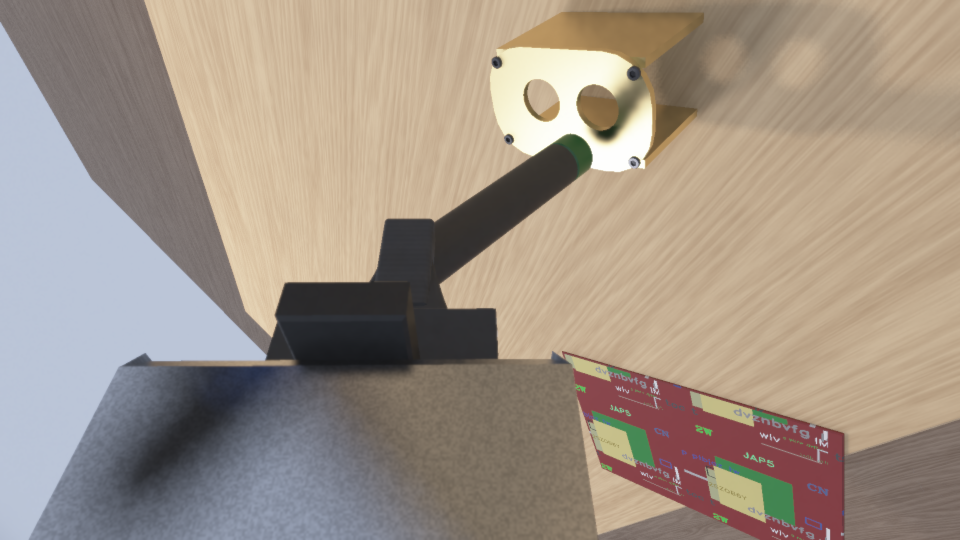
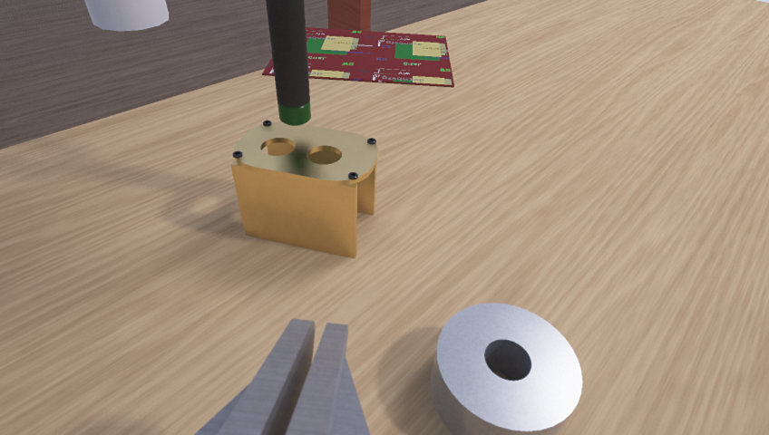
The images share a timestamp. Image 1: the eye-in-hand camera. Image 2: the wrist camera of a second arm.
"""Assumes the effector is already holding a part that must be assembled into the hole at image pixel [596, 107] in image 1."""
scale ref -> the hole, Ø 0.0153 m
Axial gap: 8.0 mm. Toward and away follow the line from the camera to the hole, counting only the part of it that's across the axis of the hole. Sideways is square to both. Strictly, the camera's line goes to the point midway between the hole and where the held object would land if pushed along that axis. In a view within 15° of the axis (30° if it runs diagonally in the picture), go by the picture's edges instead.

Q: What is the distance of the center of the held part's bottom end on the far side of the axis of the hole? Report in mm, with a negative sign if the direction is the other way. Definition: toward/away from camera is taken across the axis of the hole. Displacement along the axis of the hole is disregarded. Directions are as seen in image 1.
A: +10.8
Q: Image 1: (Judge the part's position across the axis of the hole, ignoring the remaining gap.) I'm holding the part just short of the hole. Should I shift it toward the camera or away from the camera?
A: I should shift it toward the camera.
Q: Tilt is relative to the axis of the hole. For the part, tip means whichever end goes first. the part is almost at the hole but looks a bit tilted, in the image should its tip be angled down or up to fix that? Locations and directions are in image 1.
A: its tip should be angled up.
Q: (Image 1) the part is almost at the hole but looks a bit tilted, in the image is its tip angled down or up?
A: its tip is angled down.
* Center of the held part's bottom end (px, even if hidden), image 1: (576, 152)
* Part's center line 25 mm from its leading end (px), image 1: (529, 185)
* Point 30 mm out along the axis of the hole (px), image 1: (542, 150)
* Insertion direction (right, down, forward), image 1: [0.63, -0.57, 0.53]
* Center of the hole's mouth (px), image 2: (278, 146)
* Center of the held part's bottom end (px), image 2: (295, 118)
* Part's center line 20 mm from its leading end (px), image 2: (291, 76)
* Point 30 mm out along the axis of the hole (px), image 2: (270, 81)
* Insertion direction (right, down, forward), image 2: [-0.05, 0.76, 0.65]
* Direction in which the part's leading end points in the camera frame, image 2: [-0.06, 0.73, 0.69]
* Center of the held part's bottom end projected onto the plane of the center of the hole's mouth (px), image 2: (296, 134)
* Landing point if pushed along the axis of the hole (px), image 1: (589, 141)
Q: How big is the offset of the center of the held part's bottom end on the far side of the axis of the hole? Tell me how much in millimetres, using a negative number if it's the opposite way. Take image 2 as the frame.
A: +9.4
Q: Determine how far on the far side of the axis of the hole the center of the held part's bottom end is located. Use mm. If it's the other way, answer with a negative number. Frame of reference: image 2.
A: +9.4
